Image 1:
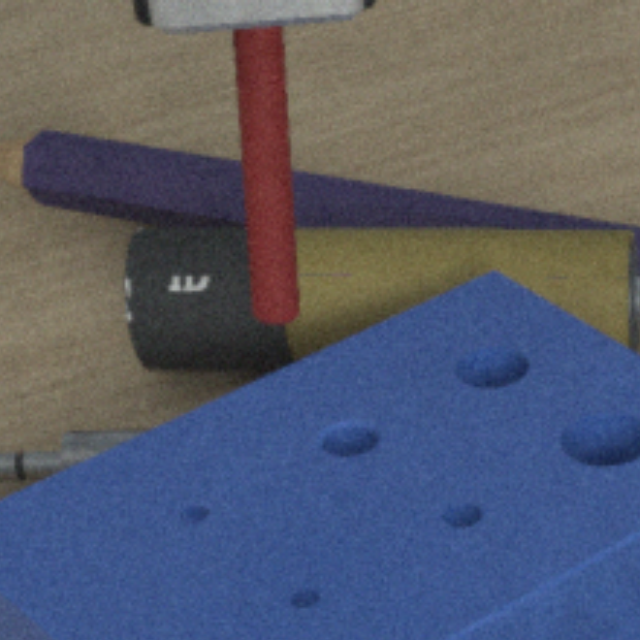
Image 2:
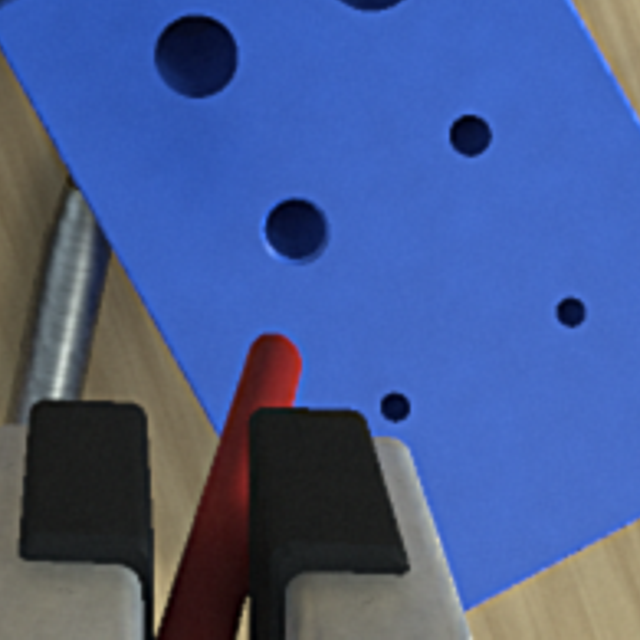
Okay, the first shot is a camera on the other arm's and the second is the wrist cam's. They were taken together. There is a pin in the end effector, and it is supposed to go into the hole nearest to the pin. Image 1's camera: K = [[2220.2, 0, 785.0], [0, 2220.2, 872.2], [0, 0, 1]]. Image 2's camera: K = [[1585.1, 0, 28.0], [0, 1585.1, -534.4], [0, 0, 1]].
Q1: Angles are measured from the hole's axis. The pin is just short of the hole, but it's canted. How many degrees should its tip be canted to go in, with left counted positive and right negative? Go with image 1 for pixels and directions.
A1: -7°

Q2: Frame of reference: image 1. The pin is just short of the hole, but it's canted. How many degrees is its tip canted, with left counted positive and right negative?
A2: +7°

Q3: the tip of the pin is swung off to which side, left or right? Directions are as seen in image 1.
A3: left

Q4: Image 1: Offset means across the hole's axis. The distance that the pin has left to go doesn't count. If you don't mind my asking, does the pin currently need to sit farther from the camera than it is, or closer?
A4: closer

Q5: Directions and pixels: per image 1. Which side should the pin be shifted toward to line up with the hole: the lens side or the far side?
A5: the lens side

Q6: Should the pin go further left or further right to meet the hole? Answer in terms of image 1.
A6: right

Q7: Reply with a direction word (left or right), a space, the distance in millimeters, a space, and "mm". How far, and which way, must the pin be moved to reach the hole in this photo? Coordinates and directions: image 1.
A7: right 5.5 mm

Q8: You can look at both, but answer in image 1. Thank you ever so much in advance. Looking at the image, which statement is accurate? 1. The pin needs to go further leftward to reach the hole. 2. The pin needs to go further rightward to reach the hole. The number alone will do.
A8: 2

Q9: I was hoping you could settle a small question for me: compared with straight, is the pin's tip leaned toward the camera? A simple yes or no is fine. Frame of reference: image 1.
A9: Yes
